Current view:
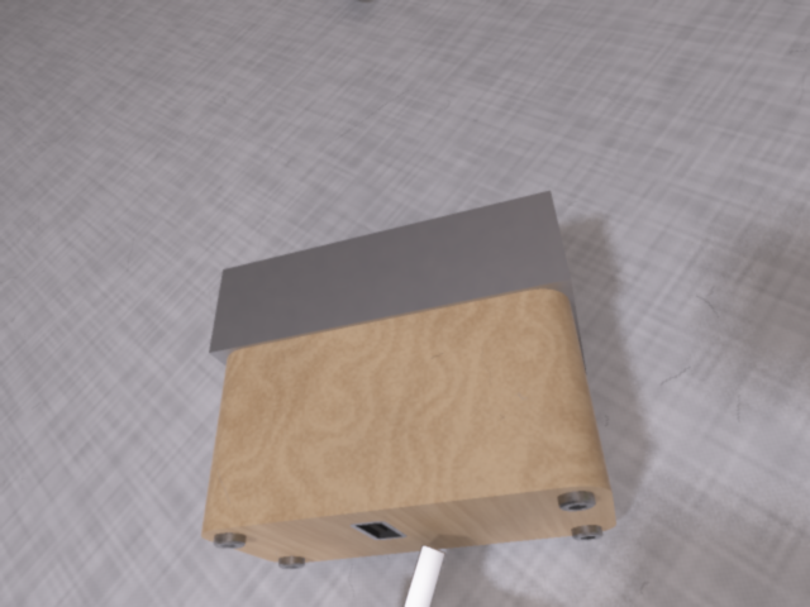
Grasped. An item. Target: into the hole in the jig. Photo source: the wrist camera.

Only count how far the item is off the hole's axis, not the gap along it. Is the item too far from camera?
Yes
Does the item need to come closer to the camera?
Yes.
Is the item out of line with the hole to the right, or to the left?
right
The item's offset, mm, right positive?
9.7 mm
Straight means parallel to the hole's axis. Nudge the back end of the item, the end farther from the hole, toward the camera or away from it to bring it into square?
Toward the camera
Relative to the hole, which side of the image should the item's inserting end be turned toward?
Left
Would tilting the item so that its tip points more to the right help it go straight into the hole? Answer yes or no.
no
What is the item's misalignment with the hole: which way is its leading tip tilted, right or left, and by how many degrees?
Right, 20 degrees
